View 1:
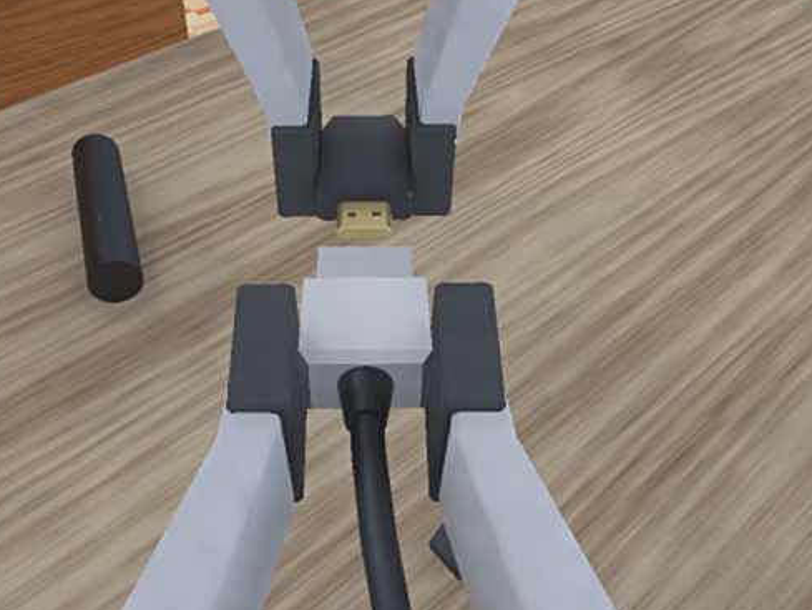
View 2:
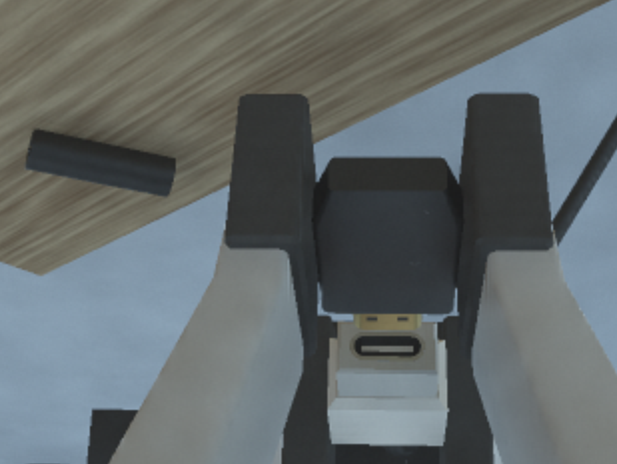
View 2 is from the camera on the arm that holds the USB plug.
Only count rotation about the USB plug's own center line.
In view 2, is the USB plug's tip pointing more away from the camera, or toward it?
Away
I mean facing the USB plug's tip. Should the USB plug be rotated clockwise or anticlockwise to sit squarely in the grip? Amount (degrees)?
0°
